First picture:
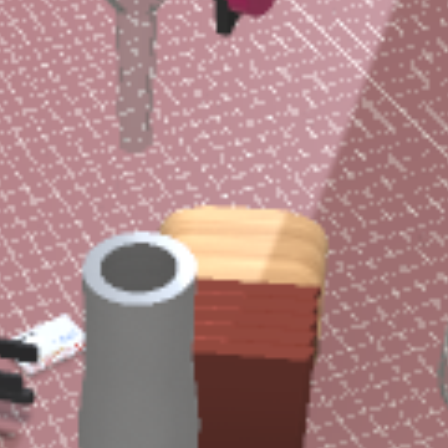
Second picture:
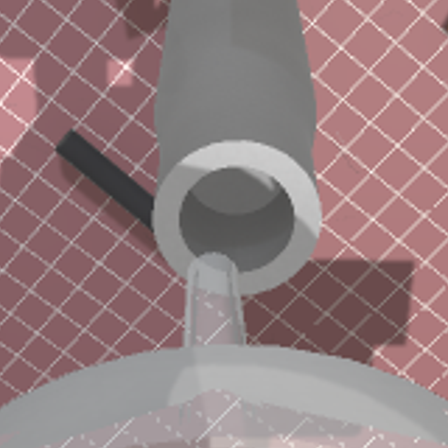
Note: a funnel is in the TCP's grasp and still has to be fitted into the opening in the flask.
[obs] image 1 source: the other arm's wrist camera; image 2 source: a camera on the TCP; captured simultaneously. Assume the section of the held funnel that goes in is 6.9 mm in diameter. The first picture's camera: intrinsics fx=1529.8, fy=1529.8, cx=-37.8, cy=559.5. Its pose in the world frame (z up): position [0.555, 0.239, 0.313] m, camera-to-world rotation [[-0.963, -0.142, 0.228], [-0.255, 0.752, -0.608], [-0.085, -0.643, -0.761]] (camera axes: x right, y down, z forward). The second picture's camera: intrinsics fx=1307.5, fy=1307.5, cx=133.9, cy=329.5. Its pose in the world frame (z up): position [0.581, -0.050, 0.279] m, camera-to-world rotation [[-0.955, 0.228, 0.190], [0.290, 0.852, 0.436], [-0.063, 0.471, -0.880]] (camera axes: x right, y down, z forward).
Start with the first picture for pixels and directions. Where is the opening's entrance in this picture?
(138, 267)
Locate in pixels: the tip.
(134, 143)
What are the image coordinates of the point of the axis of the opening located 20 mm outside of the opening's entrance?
(139, 179)
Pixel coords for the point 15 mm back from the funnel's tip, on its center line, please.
(135, 70)
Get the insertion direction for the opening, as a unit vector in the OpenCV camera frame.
[0.09, 0.64, 0.76]
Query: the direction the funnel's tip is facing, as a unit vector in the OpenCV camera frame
[0.08, 0.61, 0.79]
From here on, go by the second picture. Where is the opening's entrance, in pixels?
(236, 220)
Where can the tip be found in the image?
(212, 275)
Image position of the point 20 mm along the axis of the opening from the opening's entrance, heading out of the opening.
(237, 290)
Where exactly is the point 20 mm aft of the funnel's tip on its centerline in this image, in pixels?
(216, 371)
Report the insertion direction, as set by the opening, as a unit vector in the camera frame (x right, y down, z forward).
[0.06, -0.47, 0.88]
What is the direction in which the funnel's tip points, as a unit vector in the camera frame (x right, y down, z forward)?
[0.04, -0.50, 0.87]
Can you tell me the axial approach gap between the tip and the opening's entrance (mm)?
24.2
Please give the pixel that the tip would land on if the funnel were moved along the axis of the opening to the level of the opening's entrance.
(214, 191)
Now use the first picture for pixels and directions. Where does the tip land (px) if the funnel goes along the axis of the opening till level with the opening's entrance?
(134, 251)
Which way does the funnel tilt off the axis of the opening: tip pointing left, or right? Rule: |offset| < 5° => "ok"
ok
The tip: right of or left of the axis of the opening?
Left
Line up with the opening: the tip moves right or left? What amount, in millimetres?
0.8 mm right
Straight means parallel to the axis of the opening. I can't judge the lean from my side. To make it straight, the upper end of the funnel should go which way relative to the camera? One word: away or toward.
away
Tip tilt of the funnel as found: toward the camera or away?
As found, the tip is tilted 2° away from the camera.
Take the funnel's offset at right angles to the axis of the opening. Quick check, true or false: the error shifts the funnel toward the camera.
False
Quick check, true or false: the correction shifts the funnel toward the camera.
True
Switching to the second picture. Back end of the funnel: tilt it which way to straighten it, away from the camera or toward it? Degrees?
Toward the camera, 2°
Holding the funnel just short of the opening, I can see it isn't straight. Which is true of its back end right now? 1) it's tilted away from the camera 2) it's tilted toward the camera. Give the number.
1
